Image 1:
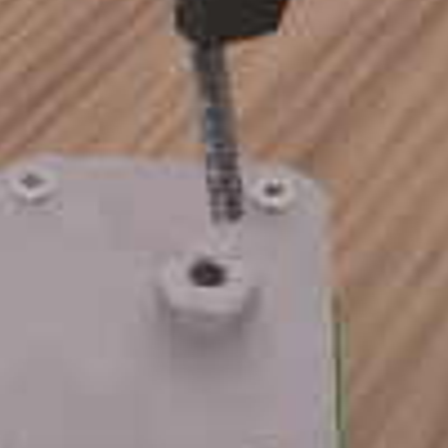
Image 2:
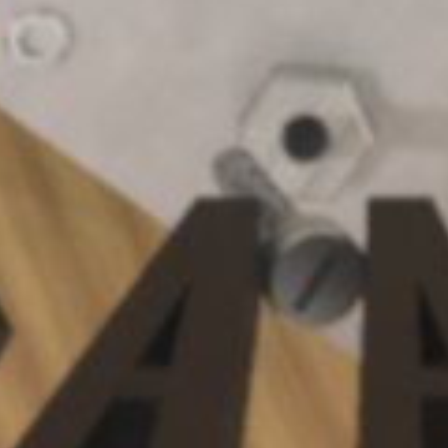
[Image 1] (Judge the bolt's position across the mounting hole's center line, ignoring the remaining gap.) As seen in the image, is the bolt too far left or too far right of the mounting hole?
Too far right

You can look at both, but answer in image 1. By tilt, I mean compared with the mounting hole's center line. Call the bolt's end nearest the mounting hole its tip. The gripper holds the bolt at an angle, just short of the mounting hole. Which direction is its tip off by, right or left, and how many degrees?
Right, 8 degrees

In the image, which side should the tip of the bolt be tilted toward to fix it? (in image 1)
Left

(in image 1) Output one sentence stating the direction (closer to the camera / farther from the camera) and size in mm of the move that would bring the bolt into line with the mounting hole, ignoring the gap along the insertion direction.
Move it 4 mm farther from the camera.

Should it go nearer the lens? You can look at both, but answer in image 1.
No

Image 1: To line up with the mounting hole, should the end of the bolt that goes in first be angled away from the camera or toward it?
away

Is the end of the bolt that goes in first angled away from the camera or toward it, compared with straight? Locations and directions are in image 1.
toward

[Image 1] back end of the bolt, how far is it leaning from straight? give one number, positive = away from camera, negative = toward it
+14°
